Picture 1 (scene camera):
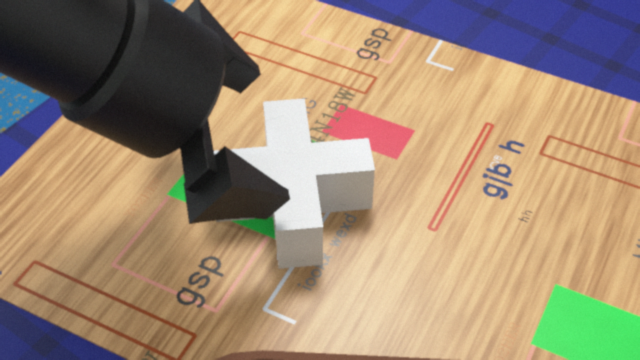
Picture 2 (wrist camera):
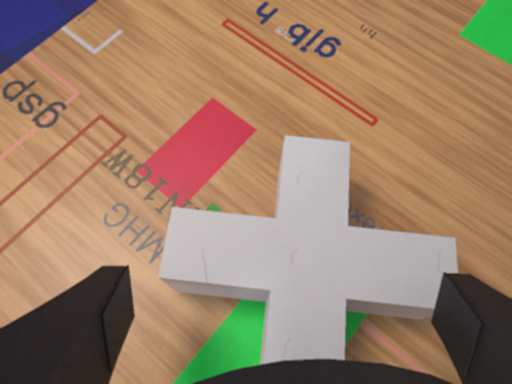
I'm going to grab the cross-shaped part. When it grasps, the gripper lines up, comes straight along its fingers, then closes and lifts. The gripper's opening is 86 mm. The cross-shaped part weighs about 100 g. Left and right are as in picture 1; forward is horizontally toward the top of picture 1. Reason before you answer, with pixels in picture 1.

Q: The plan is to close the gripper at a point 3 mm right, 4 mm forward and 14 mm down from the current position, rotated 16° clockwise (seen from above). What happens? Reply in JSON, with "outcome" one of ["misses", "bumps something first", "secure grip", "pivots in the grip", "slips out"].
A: Open fingertips: (260, 213) and (278, 97)
Their height above the table: 28 mm
Way in: clear.
The fingers overlap it by 14 mm from their tips.
Width at the pads: 63 mm
Once gripped, the pads press on it about 15° from head-on.
Weight: about 100 g
Center of mass: (292, 180)
The pads can hold that.
Answer: {"outcome": "secure grip"}
